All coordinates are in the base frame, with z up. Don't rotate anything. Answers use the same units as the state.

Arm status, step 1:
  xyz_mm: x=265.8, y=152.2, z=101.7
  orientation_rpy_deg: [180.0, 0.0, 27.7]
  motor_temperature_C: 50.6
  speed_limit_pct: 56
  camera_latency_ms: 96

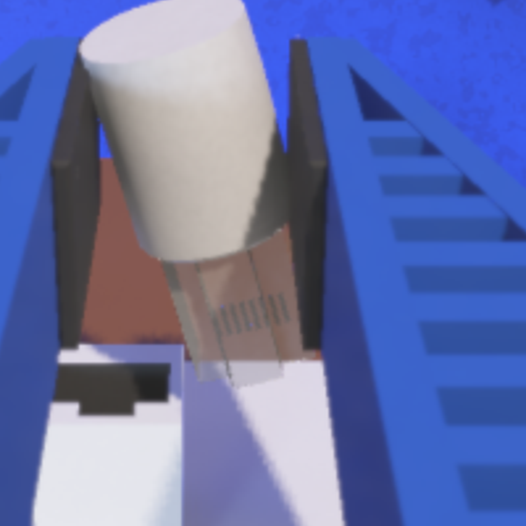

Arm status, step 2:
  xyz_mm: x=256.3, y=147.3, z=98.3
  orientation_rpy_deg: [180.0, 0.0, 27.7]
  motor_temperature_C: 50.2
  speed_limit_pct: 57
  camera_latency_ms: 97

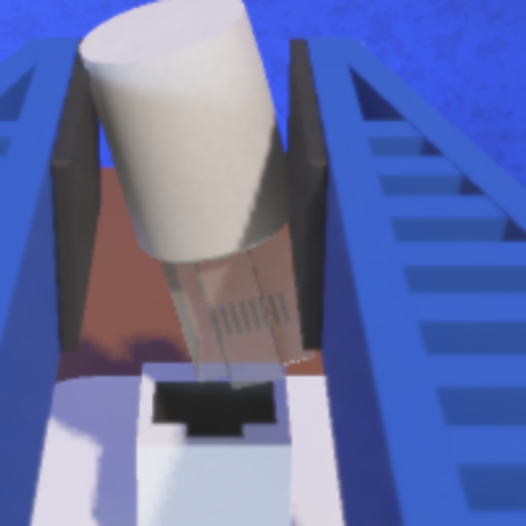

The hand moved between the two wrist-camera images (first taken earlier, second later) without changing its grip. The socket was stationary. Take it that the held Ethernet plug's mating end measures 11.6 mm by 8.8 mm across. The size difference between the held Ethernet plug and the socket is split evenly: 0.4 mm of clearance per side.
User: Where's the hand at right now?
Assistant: x=256.3, y=147.3, z=98.3
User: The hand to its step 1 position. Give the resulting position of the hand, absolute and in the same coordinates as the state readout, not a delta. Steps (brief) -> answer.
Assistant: Now at x=256.3, y=147.3, z=98.3
Move by x=9.5, y=4.9, z=3.4
x: 256.3 + 9.5 = 265.8
y: 147.3 + 4.9 = 152.2
z: 98.3 + 3.4 = 101.7
=> x=265.8, y=152.2, z=101.7
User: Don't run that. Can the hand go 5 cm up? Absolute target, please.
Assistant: x=256.3, y=147.3, z=148.3
